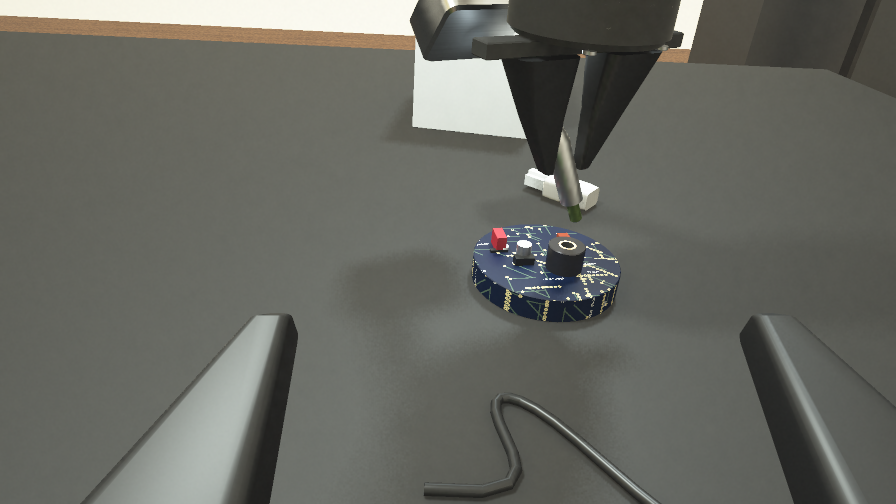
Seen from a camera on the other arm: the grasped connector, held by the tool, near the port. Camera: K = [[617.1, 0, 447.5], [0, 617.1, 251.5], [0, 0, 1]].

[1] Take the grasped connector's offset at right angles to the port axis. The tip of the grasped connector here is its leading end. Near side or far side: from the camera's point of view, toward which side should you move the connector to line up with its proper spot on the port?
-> Near side

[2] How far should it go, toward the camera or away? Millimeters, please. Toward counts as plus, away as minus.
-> +2 mm

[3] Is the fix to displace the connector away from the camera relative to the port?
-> No

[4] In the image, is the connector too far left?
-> No

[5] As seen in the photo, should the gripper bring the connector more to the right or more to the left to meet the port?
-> It should bring it more to the left.

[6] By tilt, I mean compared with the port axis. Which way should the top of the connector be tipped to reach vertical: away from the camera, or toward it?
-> away

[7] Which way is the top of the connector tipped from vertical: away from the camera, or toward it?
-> toward

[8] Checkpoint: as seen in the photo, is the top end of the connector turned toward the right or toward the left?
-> left

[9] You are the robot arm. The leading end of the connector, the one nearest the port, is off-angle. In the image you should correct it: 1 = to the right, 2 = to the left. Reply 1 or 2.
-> 2

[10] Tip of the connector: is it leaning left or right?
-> Right.
